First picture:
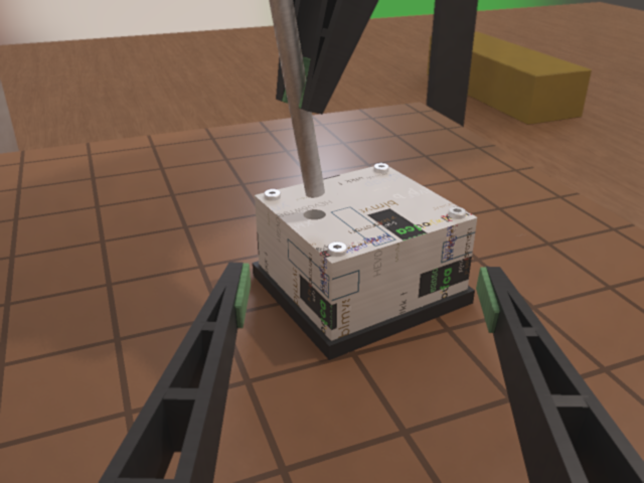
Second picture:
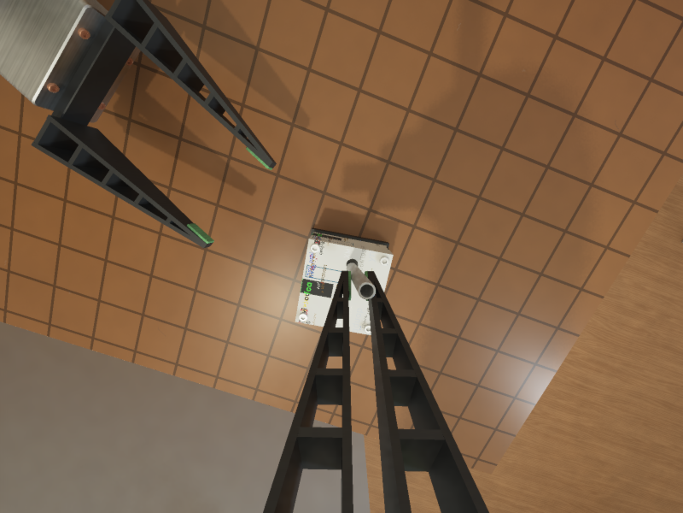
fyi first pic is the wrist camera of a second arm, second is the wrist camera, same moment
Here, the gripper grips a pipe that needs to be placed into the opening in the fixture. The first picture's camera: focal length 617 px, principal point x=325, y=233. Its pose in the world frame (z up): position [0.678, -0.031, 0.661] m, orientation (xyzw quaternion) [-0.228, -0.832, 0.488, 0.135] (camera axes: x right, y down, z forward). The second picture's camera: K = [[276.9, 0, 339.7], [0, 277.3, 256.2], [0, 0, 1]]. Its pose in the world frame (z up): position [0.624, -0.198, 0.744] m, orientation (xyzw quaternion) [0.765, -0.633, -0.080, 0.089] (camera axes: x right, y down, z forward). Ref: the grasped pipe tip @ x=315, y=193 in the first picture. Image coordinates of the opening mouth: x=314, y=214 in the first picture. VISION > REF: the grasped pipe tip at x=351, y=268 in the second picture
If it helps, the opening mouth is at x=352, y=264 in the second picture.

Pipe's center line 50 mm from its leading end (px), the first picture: x=292, y=63
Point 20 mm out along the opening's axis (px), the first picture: x=314, y=166
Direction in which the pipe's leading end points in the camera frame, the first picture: [0.15, 0.83, 0.53]
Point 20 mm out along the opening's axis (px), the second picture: x=353, y=272
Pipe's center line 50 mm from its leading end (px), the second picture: x=360, y=281
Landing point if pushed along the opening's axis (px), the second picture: x=351, y=264
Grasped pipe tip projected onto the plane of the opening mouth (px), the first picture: x=315, y=215

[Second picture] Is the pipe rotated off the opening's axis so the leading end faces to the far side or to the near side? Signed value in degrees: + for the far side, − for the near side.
8

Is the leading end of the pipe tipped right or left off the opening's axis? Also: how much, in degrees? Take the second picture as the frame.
Left, 4°

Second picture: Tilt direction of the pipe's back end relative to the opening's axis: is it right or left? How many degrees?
Right, 4°

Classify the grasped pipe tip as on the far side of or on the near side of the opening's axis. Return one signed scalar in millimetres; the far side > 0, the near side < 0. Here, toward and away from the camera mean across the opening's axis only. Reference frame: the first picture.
-0.5

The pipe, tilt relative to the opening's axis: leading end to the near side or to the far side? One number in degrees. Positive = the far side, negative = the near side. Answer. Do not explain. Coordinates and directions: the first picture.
3

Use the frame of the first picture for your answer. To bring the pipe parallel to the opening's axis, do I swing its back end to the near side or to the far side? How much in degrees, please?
Far side, 3°
